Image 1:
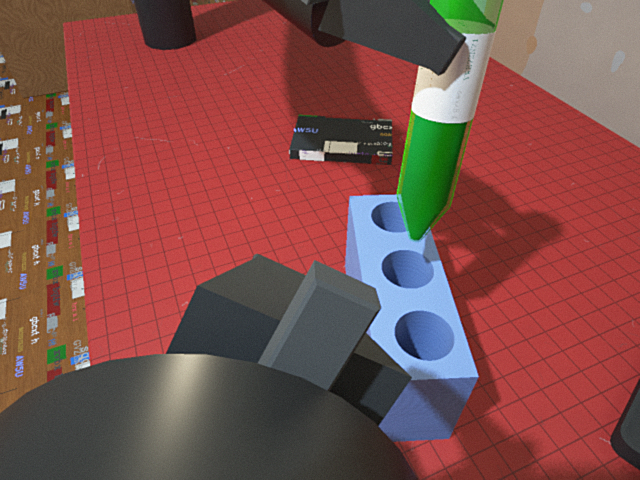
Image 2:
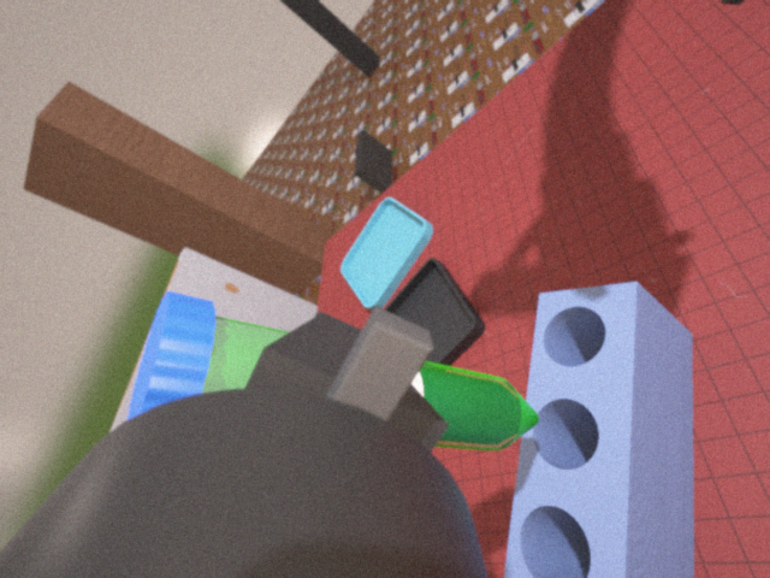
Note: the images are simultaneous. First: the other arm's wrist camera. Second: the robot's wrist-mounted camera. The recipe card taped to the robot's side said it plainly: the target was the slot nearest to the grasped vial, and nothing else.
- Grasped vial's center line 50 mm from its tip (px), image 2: (436, 404)
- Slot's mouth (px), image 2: (563, 432)
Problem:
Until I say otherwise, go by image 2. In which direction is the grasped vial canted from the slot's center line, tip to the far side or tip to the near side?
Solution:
Near side
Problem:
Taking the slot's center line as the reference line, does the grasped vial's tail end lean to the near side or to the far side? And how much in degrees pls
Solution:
Far side, 2°
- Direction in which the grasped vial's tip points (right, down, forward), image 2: [0.82, 0.25, 0.52]
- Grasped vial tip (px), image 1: (415, 238)
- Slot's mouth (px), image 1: (407, 268)
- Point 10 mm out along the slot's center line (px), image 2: (551, 427)
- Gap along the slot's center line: 23 mm
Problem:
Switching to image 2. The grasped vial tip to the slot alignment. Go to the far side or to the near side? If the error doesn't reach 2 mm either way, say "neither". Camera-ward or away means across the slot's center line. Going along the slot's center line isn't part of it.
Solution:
neither
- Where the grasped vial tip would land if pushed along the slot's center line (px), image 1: (408, 269)
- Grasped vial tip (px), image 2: (531, 418)
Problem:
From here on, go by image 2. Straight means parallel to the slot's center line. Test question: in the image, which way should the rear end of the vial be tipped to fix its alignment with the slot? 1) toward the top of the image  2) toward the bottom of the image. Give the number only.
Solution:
1
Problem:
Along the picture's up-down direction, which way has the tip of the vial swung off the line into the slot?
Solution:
Upward
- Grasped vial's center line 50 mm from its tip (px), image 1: (434, 147)
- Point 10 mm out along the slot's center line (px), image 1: (410, 255)
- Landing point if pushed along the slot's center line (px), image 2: (562, 430)
